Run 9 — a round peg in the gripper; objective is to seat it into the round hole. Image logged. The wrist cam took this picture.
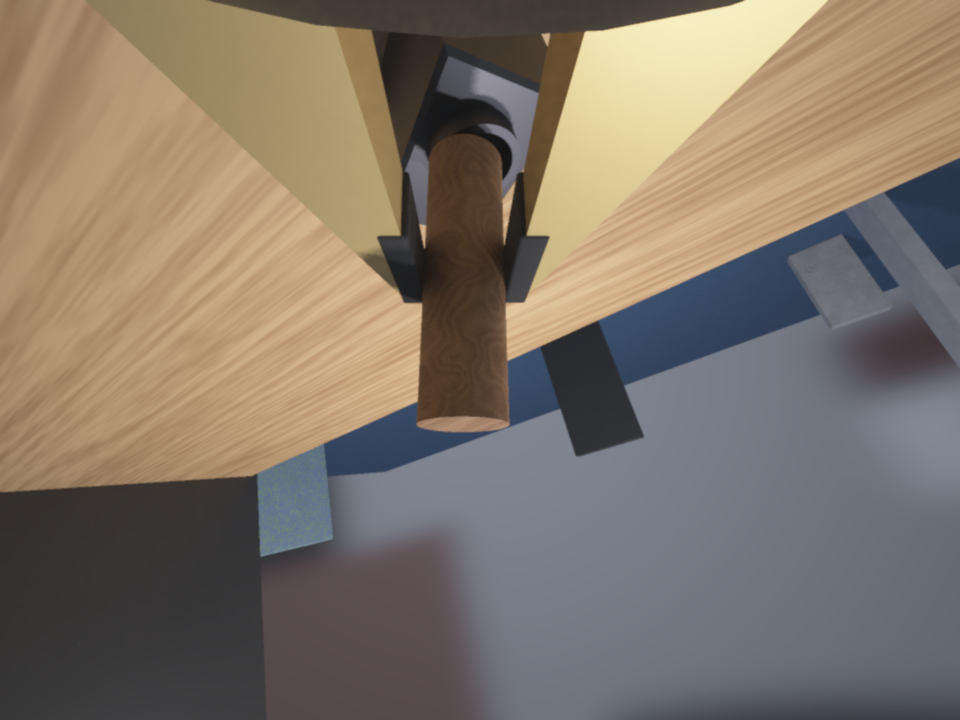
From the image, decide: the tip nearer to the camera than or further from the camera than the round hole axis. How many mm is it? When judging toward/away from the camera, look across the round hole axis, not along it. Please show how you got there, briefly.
Tip at x=465, y=165, round hole at x=477, y=166
Gap along the axis ≈ 3.0 mm
Pushed straight in, it lands at x=463, y=159
Its miss has a component of 12.0 px nearer to the camera
Scale that way ≈ 2.32 px/mm
Offset = 12.0 / 2.32 = 5.2 mm
Answer: 5.2 mm nearer
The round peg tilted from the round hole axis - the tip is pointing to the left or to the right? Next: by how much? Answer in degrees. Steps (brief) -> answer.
Tip at x=465, y=165
50 mm back along its center line: x=464, y=296
If it were straight, that would be at x=503, y=289
The difference has a component of 39.5 px to the left
At about 3.36 px/mm, that's 39.5 / 3.36 = 11.8 mm
Its rear end leans asin(11.8 / 50) = 14° that way, so its tip points to the right
Answer: 14° right
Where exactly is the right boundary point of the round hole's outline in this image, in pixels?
x=512, y=153
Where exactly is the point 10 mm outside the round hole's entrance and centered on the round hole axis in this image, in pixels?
x=483, y=187
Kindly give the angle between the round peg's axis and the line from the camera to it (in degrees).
45
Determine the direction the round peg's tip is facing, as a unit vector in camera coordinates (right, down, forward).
[-0.01, -0.95, 0.32]
